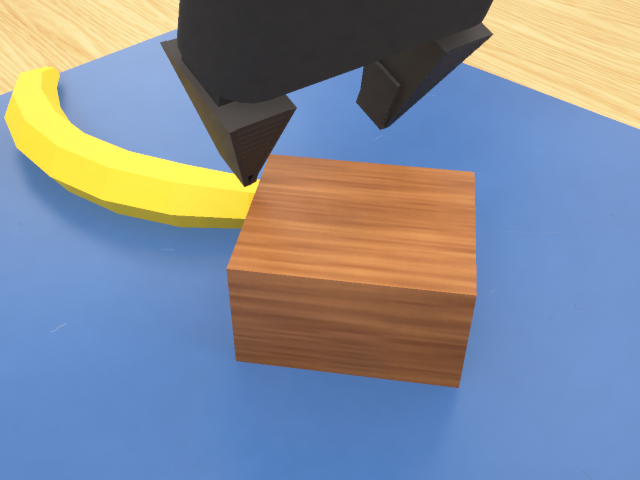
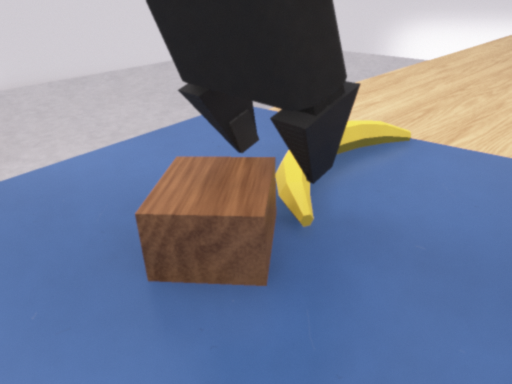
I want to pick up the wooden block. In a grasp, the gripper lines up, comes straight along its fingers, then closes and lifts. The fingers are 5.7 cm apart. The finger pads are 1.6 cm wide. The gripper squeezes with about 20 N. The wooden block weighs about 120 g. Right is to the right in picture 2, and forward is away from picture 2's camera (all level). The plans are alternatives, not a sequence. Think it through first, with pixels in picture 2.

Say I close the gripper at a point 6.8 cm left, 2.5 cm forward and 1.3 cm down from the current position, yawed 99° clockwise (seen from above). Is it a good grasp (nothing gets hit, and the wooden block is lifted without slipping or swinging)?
Open fingertips: (135, 176) and (215, 156)
Their height above the table: 3.4 cm
Way in: clear.
The fingers overlap it by 0.6 cm from their tips.
They meet a corner or a slope.
That's too steep for friction to hold.
Answer: No.

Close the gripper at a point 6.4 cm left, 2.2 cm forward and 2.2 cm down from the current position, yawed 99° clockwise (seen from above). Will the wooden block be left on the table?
Open fingertips: (143, 190) and (222, 169)
Their height above the table: 2.5 cm
Way in: clear.
The fingers overlap it by 1.6 cm from their tips.
They meet a corner or a slope.
That's too steep for friction to hold.
Answer: Yes
